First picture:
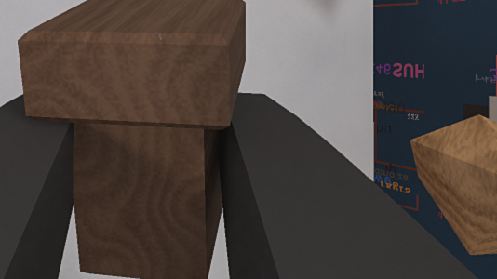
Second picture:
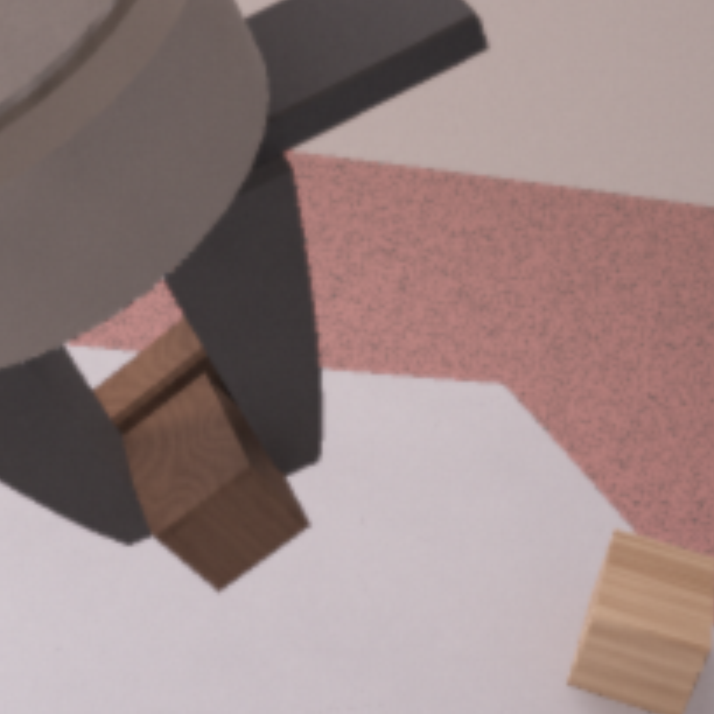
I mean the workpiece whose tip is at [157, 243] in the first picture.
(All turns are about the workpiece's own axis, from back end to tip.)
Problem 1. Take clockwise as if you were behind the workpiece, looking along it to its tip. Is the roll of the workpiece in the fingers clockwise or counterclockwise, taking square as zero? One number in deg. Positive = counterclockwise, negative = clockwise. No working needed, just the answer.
-12
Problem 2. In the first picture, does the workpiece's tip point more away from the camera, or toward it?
away
